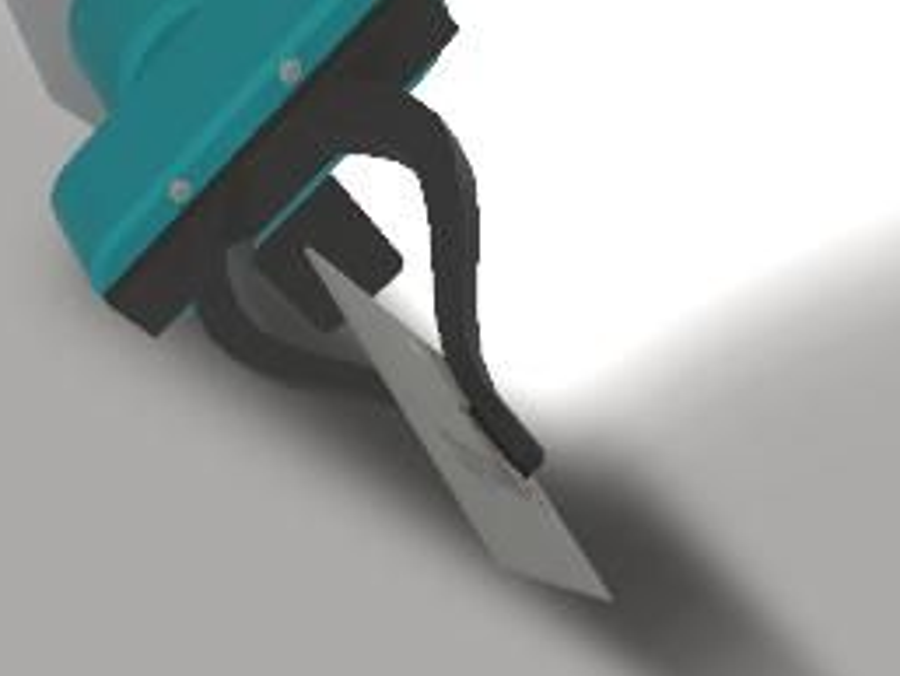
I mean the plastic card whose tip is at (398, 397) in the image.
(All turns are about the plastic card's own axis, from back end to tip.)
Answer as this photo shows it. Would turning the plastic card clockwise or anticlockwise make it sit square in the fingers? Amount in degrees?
anticlockwise, 7°
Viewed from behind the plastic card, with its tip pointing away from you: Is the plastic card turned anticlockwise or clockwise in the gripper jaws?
anticlockwise
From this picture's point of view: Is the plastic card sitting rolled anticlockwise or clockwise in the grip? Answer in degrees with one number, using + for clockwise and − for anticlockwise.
7
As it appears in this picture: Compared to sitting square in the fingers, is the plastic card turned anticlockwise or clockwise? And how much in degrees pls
clockwise, 7°
